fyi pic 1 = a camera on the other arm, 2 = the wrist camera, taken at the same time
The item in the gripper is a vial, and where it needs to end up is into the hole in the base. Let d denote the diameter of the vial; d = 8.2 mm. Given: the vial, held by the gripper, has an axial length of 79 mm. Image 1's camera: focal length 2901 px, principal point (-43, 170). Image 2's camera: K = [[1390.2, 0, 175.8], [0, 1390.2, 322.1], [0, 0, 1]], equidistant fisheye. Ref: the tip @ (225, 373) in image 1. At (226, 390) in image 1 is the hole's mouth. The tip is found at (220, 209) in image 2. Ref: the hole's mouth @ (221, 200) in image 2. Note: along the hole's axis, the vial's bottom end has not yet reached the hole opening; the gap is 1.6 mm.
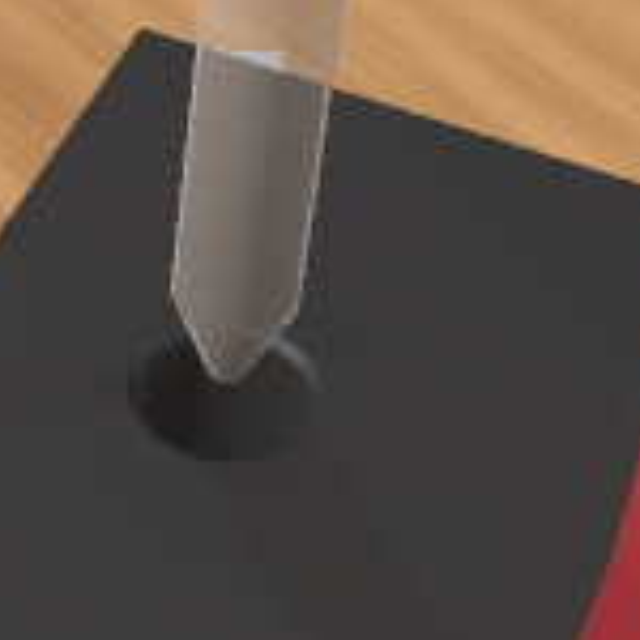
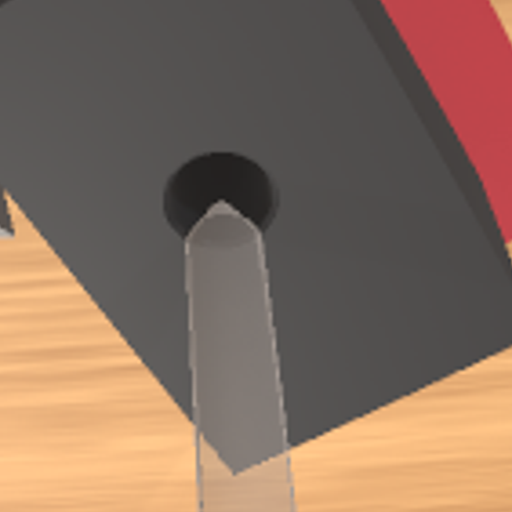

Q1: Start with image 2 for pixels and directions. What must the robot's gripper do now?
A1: It's lined up and straight, so push it straight in.
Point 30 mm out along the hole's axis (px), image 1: (271, 36)
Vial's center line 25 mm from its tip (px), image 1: (262, 80)
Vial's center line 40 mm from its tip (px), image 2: (241, 452)
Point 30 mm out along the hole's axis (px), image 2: (236, 368)
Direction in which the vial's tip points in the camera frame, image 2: [-0.02, -0.60, 0.80]
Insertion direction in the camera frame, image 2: [-0.02, -0.60, 0.80]
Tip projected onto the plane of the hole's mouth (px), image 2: (220, 201)
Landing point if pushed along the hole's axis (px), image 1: (223, 390)
